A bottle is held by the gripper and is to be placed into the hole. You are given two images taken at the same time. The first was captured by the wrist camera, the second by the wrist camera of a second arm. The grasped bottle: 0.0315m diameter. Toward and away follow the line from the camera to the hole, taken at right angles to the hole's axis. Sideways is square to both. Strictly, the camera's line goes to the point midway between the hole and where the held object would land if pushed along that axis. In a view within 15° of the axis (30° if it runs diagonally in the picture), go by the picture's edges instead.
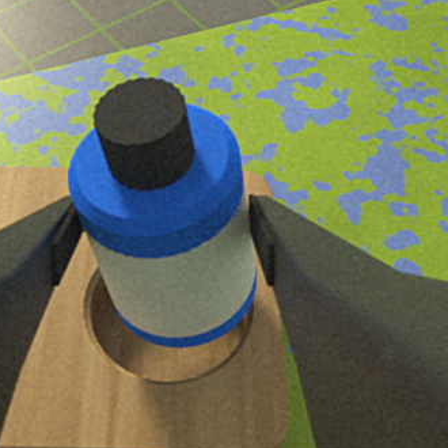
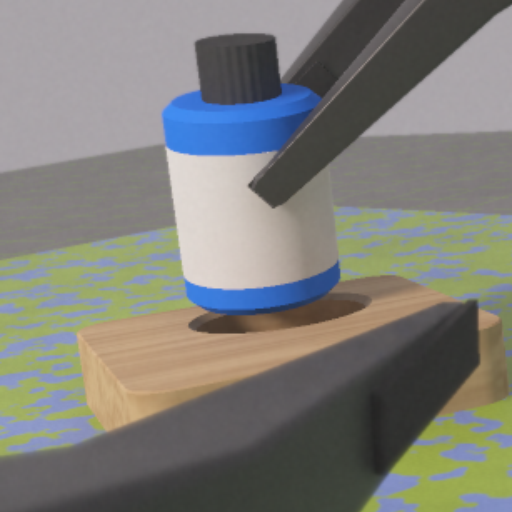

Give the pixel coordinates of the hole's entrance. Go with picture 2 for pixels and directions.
(281, 312)
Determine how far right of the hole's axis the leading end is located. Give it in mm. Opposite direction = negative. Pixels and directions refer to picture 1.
4
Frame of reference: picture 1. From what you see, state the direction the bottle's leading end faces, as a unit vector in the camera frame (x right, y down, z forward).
[0.15, 0.67, 0.73]
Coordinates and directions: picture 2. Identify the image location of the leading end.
(265, 292)
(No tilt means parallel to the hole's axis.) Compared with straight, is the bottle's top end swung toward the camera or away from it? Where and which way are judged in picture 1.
The top end is swung away from the camera.
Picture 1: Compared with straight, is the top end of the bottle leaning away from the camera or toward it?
Away
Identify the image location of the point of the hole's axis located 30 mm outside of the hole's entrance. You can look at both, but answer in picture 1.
(167, 225)
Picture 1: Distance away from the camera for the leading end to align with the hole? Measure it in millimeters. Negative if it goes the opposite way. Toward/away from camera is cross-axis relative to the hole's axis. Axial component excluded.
-2
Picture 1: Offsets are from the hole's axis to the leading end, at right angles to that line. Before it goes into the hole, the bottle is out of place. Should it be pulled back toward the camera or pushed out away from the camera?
Pulled back
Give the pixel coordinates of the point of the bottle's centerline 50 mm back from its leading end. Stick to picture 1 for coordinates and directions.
(144, 131)
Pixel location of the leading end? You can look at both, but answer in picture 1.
(185, 286)
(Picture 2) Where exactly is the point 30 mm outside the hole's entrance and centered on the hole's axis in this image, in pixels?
(264, 174)
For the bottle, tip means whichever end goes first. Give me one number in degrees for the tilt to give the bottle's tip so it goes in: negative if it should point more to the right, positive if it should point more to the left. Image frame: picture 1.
+8°
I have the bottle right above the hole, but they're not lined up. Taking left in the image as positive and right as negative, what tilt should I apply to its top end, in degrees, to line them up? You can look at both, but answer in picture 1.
-8°
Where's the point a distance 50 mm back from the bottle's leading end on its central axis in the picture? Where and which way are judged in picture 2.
(238, 65)
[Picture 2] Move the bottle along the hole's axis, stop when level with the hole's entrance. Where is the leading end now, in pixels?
(268, 311)
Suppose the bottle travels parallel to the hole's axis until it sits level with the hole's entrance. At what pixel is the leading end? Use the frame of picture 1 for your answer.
(185, 295)
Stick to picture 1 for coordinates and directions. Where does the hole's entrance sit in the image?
(168, 303)
